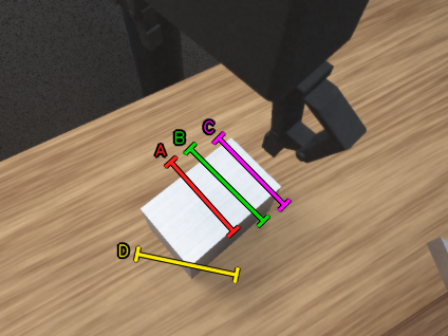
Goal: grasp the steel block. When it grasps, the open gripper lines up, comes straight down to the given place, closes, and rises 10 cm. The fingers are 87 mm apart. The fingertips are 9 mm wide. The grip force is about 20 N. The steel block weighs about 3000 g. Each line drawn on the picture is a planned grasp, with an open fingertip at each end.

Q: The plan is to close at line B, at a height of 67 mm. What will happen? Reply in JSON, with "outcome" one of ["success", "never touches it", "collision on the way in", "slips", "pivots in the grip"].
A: {"outcome": "never touches it"}
